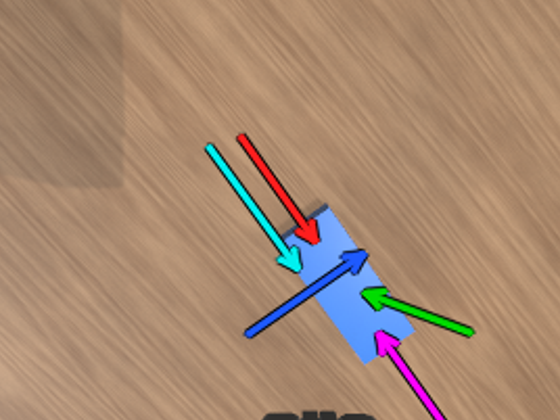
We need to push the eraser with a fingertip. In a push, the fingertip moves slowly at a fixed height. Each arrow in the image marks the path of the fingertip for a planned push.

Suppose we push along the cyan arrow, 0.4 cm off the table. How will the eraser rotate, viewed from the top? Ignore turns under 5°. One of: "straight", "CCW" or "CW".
CCW
